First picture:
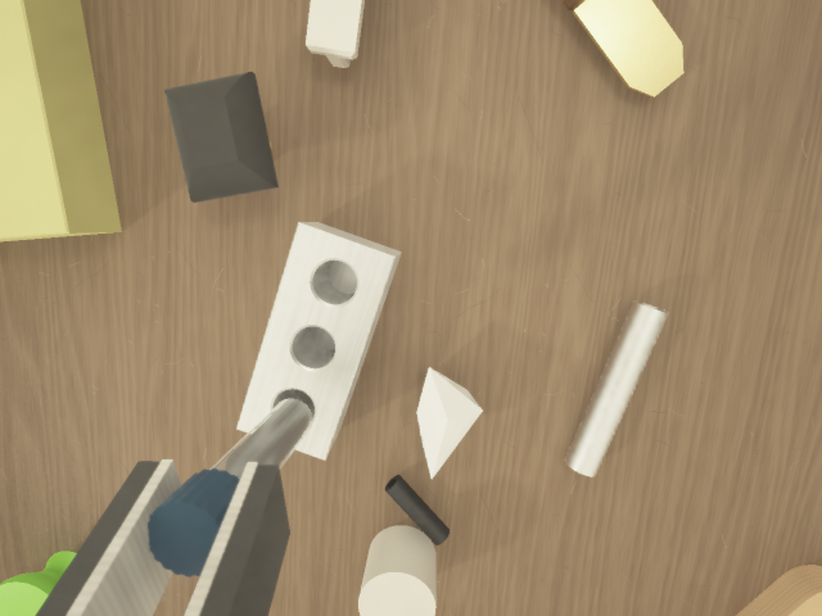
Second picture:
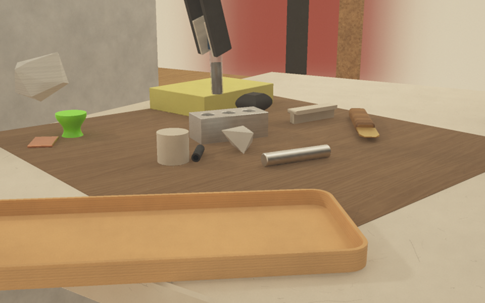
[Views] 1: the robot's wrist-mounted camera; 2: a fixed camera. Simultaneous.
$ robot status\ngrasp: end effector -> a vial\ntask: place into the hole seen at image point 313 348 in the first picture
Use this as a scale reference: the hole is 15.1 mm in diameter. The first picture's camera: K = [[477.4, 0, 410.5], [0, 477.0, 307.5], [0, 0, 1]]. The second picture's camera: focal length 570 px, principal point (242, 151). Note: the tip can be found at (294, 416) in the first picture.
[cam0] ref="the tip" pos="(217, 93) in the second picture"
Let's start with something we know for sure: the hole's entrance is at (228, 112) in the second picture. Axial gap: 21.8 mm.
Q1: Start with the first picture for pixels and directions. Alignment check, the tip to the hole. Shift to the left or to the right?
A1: right

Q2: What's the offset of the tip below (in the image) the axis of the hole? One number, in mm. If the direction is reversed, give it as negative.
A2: 16

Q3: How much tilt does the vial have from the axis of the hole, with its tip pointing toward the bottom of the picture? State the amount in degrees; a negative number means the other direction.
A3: 0

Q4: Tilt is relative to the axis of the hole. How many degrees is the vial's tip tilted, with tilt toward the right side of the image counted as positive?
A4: 3°

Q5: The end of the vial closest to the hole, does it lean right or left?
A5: It leans right.

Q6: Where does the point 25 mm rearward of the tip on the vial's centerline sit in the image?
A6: (259, 455)

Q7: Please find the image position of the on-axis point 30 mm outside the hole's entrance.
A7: (285, 375)

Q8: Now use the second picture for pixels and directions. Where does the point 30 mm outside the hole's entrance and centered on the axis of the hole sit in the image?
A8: (228, 84)

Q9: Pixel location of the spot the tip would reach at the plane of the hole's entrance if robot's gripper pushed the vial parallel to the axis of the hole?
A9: (217, 114)

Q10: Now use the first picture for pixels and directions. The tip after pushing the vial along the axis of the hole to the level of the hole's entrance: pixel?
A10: (312, 391)
